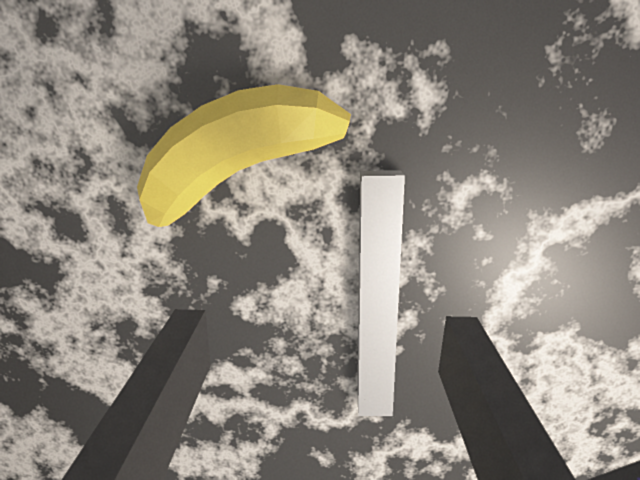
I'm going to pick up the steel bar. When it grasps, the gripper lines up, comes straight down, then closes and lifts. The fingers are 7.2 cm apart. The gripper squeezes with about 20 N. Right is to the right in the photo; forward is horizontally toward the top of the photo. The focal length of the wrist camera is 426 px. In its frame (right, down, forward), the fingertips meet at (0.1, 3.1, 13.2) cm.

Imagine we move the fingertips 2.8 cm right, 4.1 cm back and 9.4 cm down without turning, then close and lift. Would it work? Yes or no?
Yes

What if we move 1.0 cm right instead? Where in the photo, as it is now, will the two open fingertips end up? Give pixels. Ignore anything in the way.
(240, 339) and (474, 345)

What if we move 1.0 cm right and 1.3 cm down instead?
(247, 316) and (461, 321)
